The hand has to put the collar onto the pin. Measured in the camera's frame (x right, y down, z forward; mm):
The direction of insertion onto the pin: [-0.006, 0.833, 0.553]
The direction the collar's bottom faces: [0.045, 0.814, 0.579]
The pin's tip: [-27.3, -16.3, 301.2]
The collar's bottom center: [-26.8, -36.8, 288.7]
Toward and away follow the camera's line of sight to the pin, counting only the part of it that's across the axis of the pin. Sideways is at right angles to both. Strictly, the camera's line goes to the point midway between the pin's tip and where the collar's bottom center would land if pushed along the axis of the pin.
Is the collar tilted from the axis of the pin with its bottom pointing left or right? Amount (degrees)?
Right, 3°
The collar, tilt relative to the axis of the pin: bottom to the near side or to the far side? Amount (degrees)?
Far side, 2°
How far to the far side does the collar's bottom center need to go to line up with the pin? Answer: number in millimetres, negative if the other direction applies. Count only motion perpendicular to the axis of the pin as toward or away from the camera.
-0.9
